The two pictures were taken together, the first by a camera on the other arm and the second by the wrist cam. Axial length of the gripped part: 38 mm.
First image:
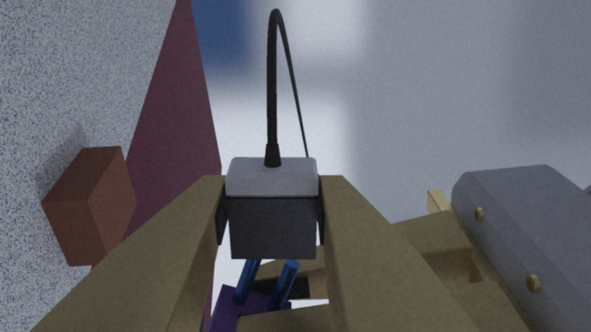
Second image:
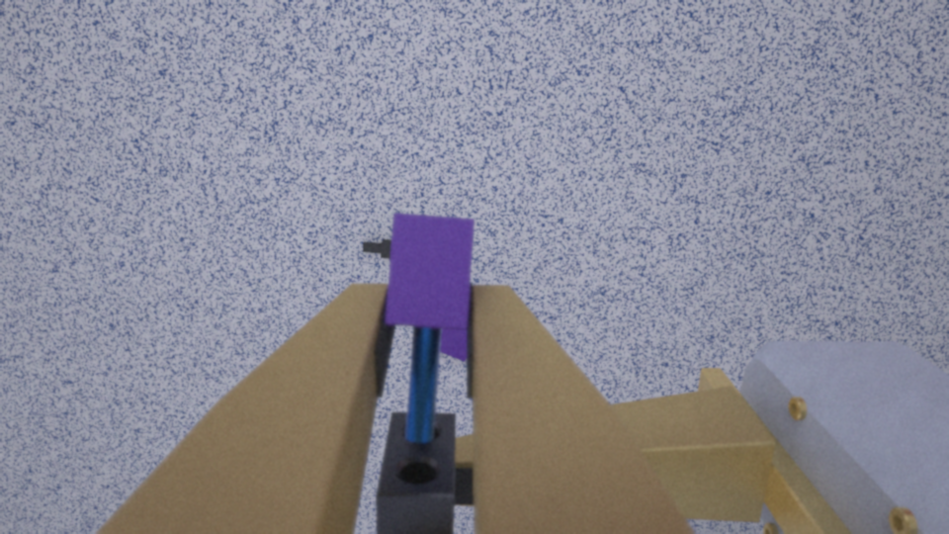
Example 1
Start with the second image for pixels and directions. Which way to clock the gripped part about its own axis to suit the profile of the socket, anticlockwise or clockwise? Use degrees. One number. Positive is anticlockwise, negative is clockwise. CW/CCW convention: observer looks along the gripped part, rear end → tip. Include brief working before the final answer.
Across its tip, its midline runs from (408, 428) to (433, 429)
Matched to the socket, that would run from (408, 428) to (433, 429)
So it's rolled about 0°
Answer: 0

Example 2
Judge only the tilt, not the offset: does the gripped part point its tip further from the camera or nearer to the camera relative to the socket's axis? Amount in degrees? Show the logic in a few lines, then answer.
If it were straight, the gripped part would be seen about 56° from end-on
It's seen about 75° from end-on
Its rear end leans 75 - 56 = 19° further from the camera, so its tip points nearer to the camera
Answer: 19° nearer

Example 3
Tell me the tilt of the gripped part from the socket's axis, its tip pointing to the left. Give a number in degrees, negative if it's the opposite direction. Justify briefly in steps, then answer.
Tip at (420, 429)
30 mm back along its center line: (433, 262)
If it were straight, that would be at (422, 272)
The difference has a component of 11.2 px to the right
At about 5.83 px/mm, that's 11.2 / 5.83 = 1.9 mm
Its rear end leans asin(1.9 / 30) = 4° that way, so its tip points to the left
Answer: 4

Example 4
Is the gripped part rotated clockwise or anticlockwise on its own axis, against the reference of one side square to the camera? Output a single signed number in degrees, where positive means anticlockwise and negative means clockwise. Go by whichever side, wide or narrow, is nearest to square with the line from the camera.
-2
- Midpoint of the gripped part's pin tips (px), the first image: (274, 258)
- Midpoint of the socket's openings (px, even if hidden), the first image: (274, 247)
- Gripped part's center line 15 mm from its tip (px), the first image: (260, 294)
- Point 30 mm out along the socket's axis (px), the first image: (276, 319)
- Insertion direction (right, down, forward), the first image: [0.00, -0.91, -0.42]
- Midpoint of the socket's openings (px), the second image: (419, 448)
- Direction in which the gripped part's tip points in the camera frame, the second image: [-0.07, 1.00, 0.01]
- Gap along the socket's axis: 4.2 mm
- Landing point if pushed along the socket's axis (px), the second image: (420, 448)
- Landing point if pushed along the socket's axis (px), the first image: (274, 247)
